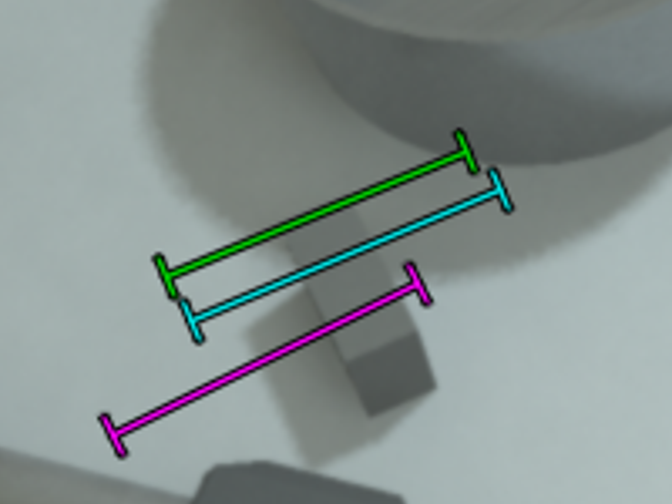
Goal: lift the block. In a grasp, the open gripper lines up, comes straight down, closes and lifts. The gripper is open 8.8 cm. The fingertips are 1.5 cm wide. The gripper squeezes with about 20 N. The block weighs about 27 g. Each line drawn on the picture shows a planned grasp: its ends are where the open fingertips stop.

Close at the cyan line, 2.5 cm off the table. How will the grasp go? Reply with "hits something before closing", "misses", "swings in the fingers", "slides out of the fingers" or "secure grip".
secure grip
